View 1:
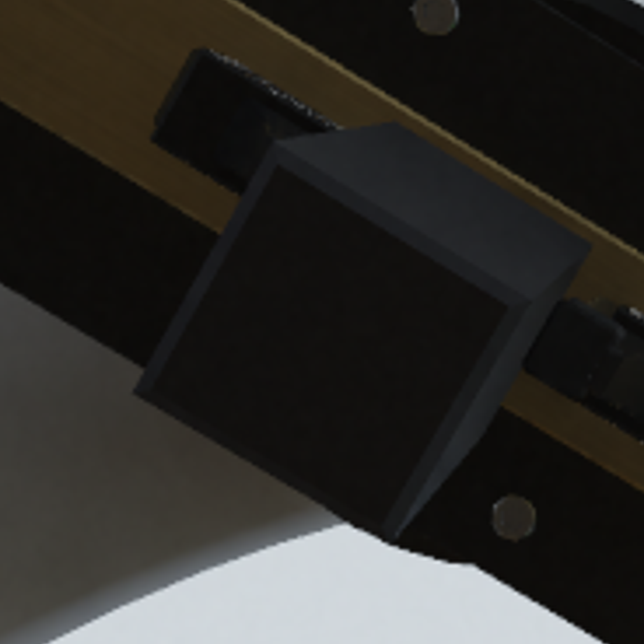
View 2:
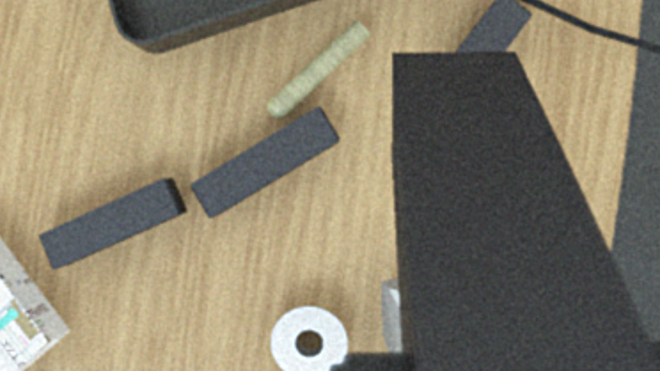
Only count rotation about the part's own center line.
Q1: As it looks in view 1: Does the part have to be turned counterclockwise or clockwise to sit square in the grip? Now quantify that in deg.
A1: 0°
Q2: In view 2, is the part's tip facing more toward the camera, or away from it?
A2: Away
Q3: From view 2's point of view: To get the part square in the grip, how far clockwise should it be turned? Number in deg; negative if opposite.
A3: 0
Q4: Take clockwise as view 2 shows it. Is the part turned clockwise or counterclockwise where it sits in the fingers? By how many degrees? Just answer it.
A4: 0°
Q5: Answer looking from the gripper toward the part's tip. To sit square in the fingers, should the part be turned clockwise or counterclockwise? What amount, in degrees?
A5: 0°
